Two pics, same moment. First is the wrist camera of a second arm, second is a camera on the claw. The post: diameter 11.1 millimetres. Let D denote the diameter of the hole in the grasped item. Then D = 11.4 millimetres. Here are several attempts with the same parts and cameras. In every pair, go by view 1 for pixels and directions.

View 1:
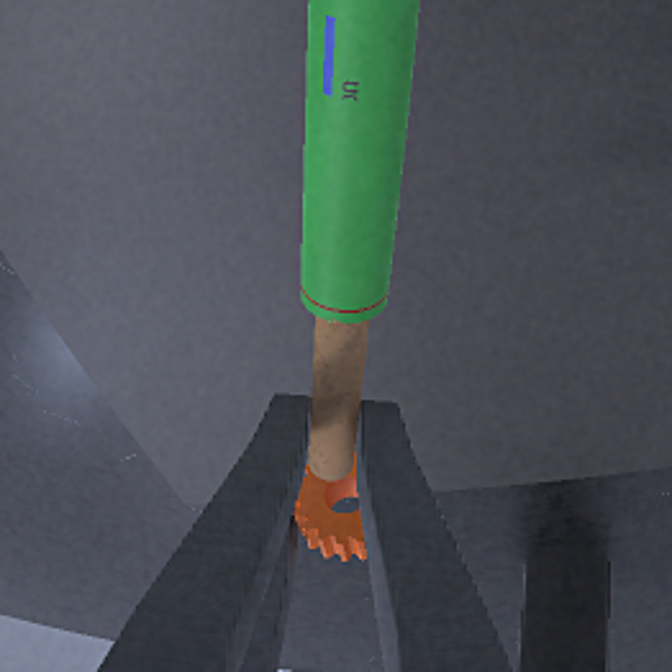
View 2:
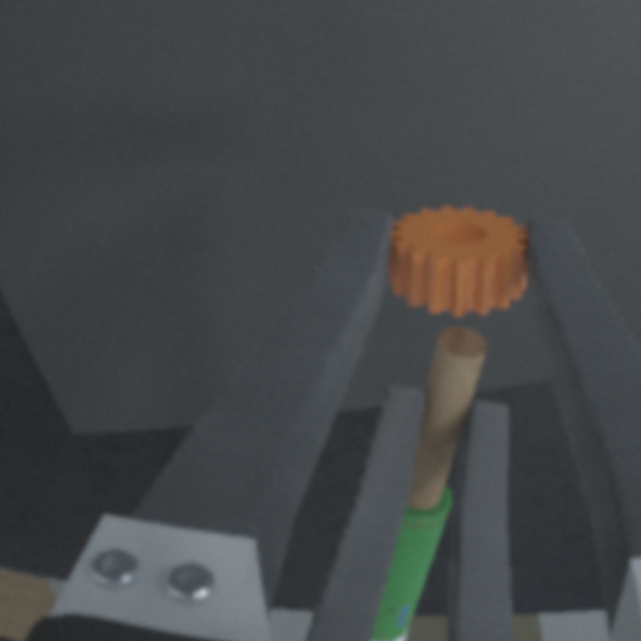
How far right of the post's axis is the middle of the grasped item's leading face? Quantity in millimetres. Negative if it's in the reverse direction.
4.4

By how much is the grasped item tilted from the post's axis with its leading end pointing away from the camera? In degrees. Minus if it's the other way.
-7

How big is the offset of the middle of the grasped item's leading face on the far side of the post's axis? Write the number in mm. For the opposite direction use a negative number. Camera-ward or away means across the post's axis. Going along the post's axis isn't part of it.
1.2
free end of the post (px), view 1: (331,462)

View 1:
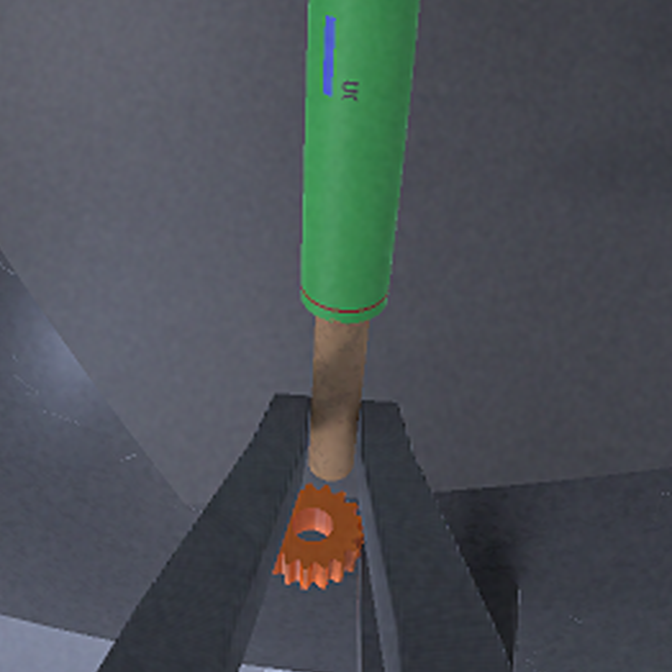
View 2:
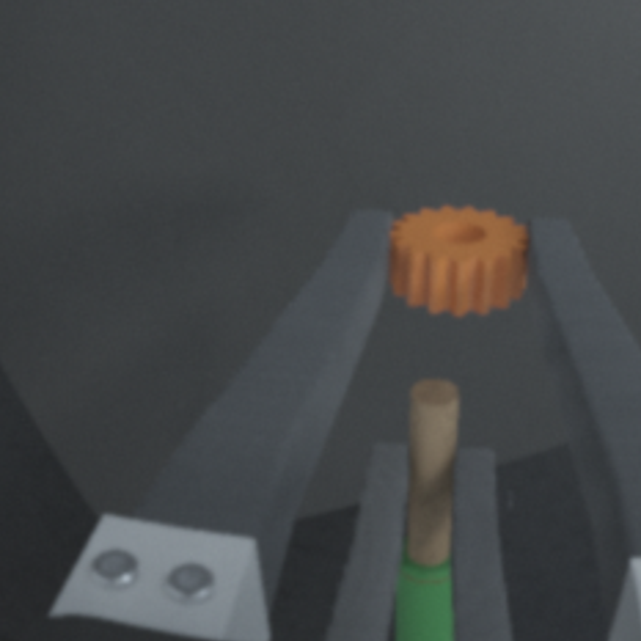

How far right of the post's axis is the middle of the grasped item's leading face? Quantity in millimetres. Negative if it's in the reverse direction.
-3.9

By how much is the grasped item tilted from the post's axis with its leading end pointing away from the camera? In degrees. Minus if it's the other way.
0

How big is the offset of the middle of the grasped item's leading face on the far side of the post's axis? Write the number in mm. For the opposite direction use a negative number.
0.1
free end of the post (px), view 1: (331,462)

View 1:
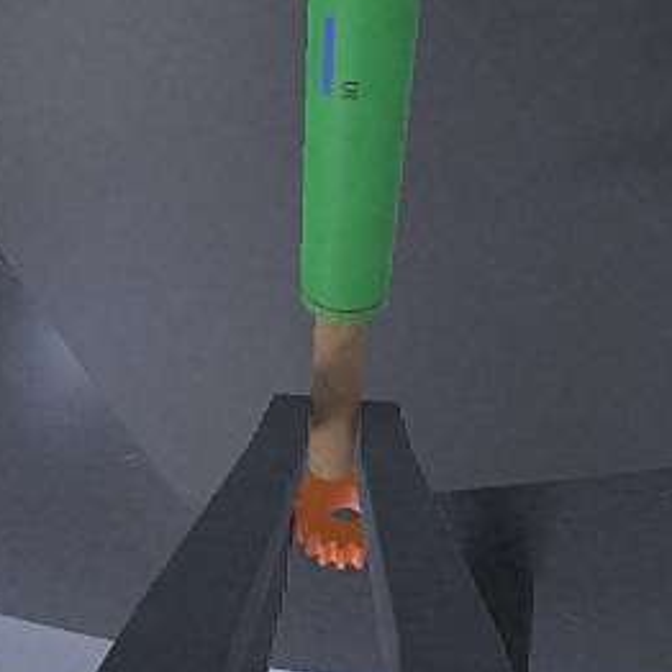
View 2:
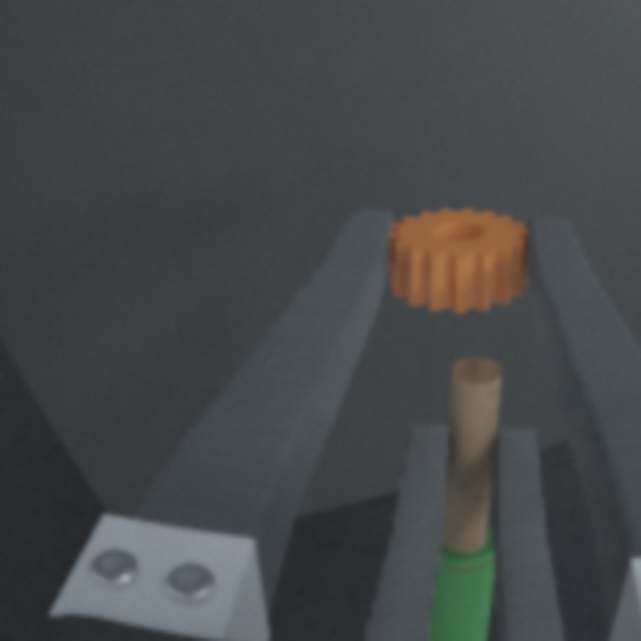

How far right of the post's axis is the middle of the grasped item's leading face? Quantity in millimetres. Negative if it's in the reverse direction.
5.1

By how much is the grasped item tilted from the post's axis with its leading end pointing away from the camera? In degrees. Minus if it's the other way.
-3

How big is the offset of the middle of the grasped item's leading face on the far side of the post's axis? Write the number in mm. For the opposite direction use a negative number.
2.5
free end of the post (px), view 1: (331,462)

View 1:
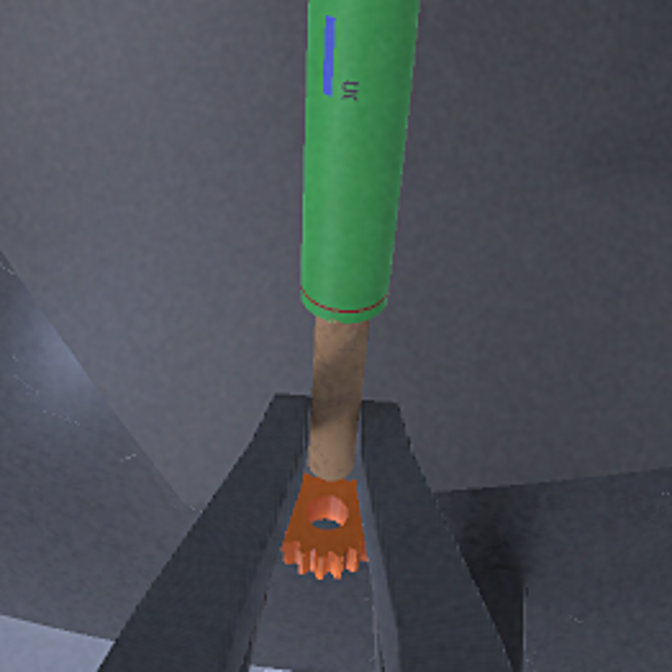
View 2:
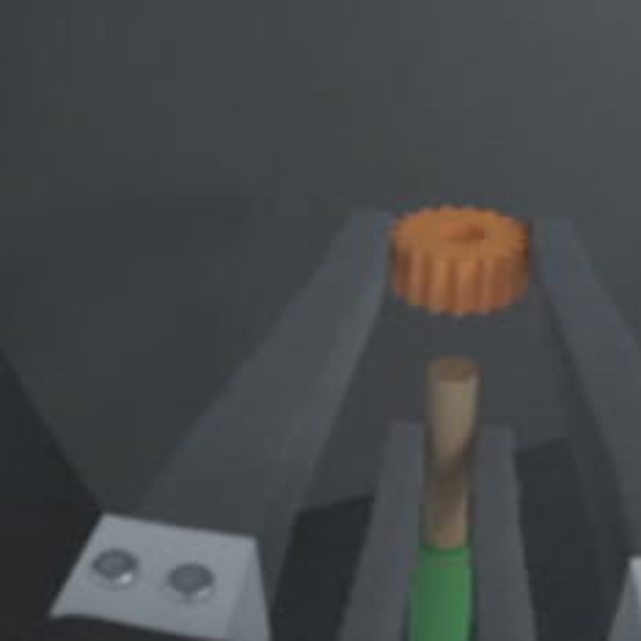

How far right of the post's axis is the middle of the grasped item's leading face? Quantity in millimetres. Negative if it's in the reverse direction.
0.0

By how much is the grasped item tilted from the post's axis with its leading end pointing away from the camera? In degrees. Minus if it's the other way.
0

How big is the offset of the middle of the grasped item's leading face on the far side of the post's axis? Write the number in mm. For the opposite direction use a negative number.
0.0
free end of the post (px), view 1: (331,462)

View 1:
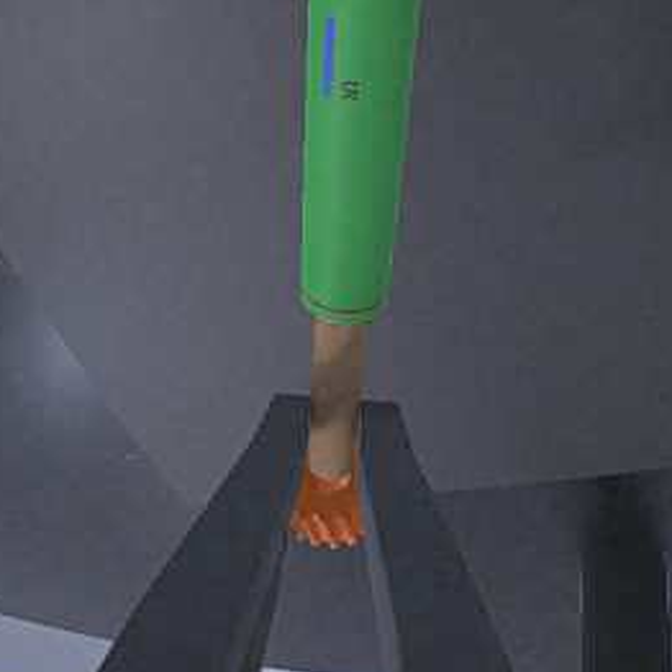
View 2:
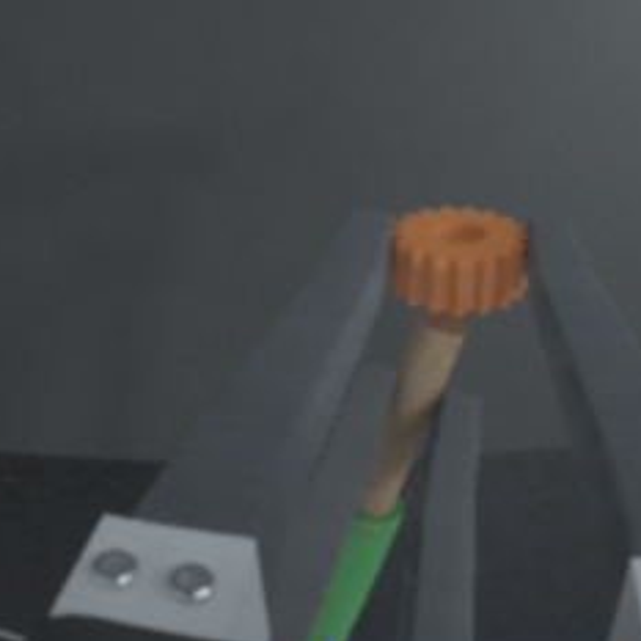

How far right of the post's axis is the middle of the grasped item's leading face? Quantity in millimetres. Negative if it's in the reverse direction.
-0.2

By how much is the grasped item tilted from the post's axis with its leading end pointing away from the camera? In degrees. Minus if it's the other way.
4

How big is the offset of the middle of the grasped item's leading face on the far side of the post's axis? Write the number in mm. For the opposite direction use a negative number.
2.1
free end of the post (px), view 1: (331,462)

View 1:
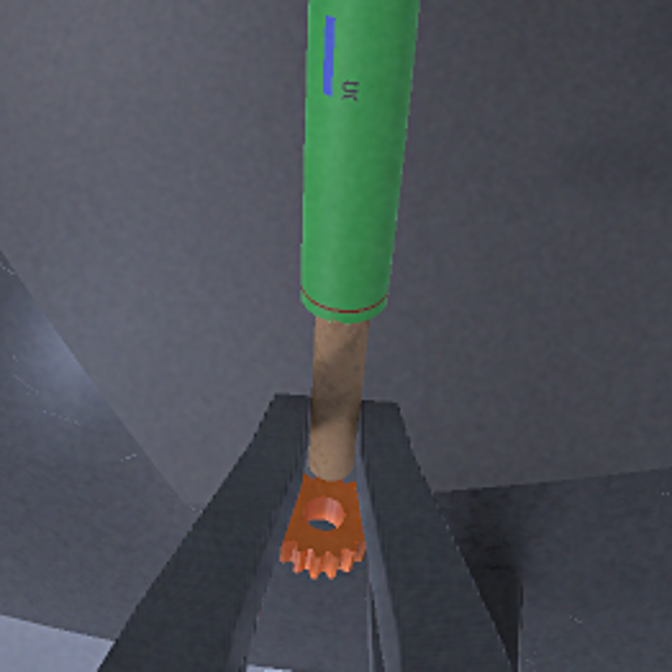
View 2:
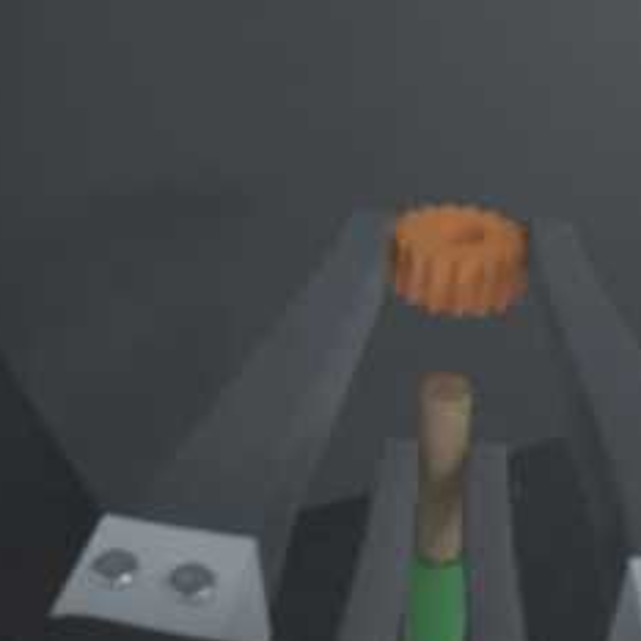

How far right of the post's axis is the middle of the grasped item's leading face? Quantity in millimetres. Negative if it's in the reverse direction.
-0.8

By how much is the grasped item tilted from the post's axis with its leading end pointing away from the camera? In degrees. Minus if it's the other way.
0

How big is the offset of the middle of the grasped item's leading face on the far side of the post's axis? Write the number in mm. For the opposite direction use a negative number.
2.4
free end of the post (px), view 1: (331,462)
